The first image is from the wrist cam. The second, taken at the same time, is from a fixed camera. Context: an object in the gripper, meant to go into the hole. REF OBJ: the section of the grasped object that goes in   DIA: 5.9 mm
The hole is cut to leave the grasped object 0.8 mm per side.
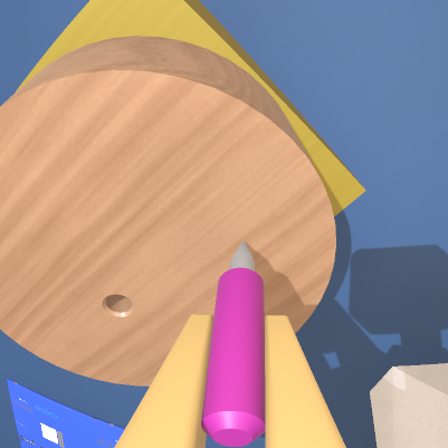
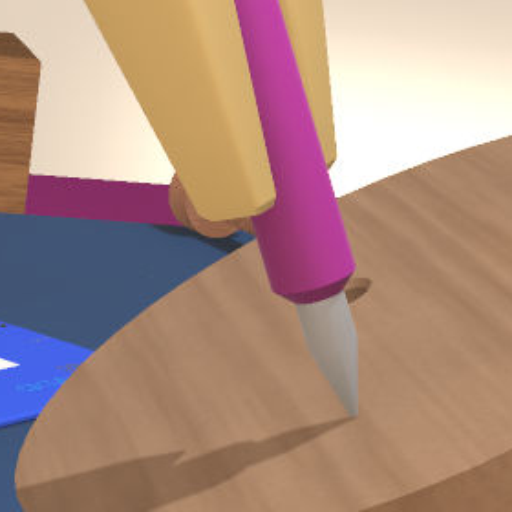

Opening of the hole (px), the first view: (118, 306)
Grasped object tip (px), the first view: (243, 242)
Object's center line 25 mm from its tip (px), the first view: (239, 311)
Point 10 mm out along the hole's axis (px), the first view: (114, 332)
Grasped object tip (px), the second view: (353, 415)
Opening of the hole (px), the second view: (340, 295)
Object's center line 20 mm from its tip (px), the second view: (305, 251)
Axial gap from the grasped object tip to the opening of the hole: 0 mm
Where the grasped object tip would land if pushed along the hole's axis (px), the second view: (354, 417)
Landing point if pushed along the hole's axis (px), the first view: (243, 242)
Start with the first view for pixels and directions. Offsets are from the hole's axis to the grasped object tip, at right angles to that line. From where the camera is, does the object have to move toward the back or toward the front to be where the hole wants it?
back
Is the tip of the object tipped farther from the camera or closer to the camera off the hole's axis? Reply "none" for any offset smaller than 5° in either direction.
none
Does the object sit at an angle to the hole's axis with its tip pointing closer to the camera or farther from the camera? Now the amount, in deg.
3° farther
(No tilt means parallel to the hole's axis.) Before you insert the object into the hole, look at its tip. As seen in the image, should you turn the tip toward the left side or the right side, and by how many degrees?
The left side, 9 degrees
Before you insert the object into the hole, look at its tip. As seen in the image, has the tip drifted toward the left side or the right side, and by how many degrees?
The right side, 9 degrees
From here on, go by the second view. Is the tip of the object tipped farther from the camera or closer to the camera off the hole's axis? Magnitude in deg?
5° closer
